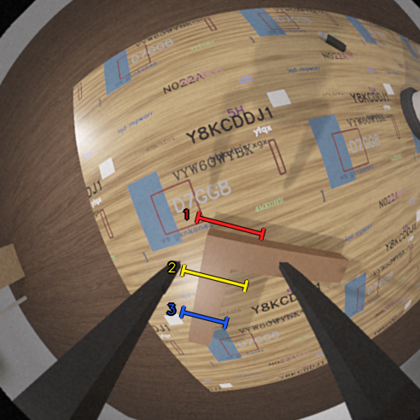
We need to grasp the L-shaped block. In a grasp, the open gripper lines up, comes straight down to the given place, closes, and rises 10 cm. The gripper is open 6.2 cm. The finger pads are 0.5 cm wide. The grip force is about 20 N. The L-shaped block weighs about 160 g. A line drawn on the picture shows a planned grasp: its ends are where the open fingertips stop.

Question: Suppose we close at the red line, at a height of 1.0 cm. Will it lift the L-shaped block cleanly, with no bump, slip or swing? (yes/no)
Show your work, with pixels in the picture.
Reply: Open fingertips: [197, 217] and [262, 234]
Way in: clear.
Between the pads: nothing. They close 0.5 cm to the side of it.
Answer: no
